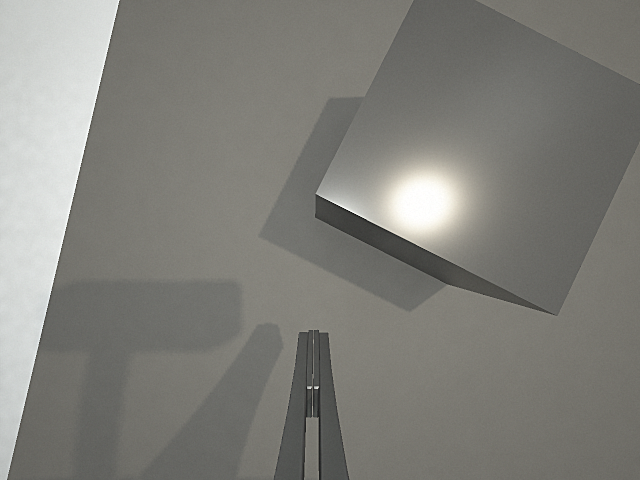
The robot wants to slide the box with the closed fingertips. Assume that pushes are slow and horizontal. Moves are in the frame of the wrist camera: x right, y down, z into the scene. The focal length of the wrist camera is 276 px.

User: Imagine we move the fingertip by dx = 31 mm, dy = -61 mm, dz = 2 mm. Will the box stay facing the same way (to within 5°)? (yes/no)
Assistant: no

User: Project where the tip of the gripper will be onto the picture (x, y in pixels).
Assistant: (397, 177)

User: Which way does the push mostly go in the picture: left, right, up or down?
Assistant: up

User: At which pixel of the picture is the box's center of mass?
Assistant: (440, 173)

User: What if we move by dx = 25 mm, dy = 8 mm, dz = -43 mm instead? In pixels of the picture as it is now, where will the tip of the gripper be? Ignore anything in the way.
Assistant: (425, 458)

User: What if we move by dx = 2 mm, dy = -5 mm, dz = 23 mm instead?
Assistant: (319, 312)
